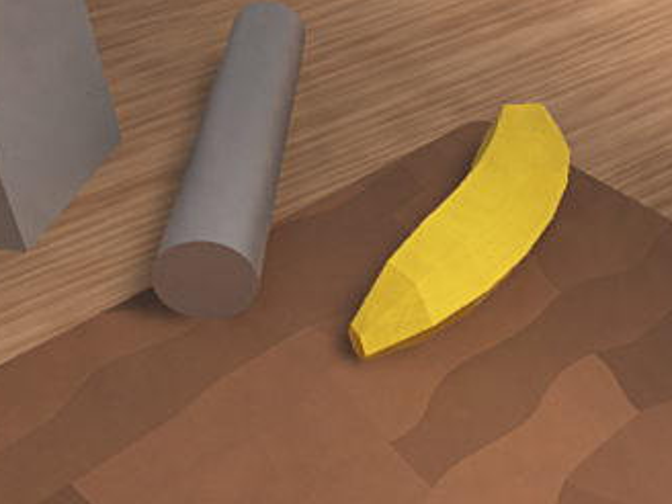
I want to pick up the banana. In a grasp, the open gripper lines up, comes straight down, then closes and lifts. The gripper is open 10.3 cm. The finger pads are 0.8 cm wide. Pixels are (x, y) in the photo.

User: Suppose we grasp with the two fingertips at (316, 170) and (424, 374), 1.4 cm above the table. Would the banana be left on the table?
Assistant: Yes.
